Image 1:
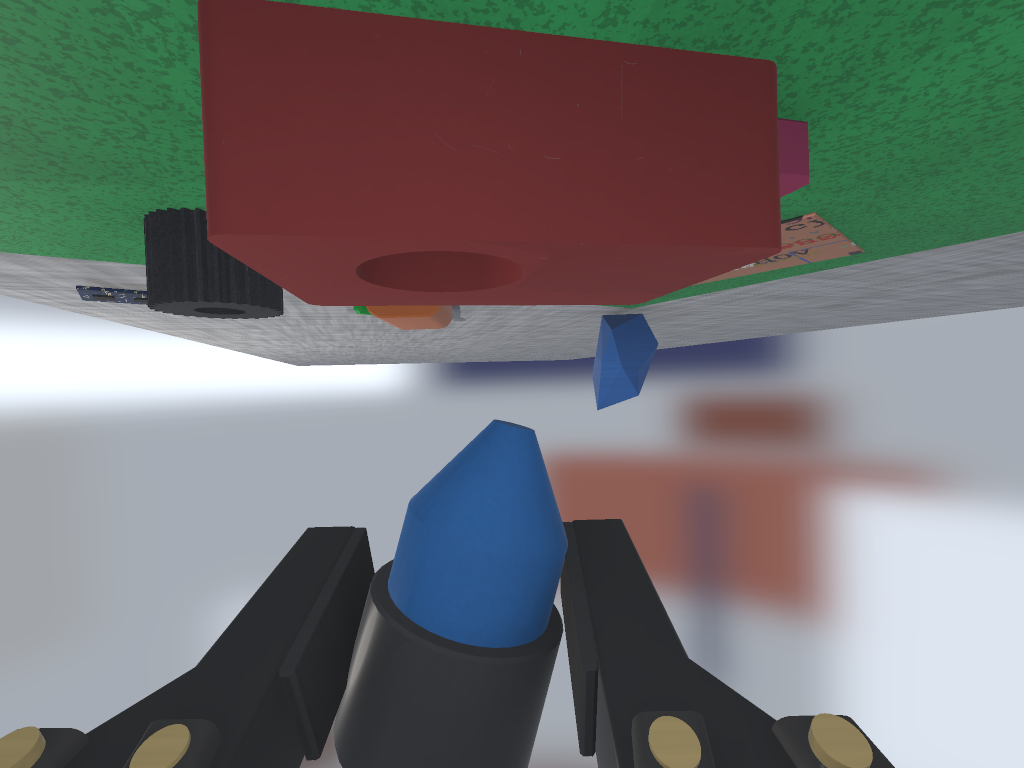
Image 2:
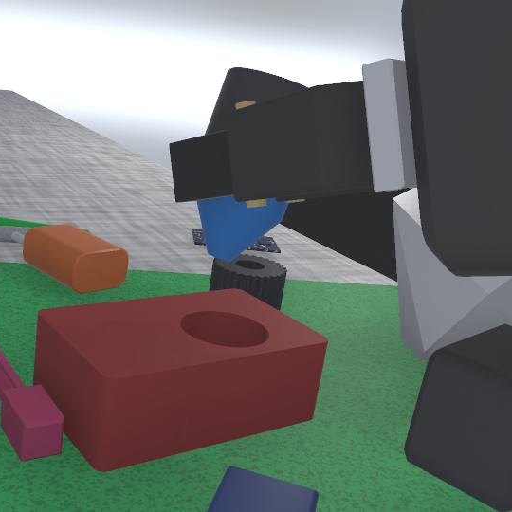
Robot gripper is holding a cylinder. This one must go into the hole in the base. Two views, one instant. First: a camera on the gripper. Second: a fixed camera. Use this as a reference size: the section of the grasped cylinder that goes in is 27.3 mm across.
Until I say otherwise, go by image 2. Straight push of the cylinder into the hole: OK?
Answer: No. Swing the cylinder's tail end 12 deg to the left and 12 deg nearer to the camera, pivoting on its leading end. Move the cylinder 5 mm to the right and 11 mm further from the camera. Then slide it straight in.
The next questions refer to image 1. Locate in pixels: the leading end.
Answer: (514, 425)
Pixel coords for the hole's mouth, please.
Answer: (442, 275)
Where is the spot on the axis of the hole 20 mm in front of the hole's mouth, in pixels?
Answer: (447, 389)
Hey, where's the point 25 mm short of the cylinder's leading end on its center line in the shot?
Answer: (476, 569)
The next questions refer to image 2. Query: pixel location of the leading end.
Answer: (218, 257)
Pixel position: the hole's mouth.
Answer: (224, 328)
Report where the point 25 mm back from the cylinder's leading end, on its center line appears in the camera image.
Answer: (248, 177)
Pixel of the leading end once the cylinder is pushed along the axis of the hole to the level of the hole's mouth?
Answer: (207, 338)
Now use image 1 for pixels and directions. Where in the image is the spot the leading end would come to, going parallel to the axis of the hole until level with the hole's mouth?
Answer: (508, 268)
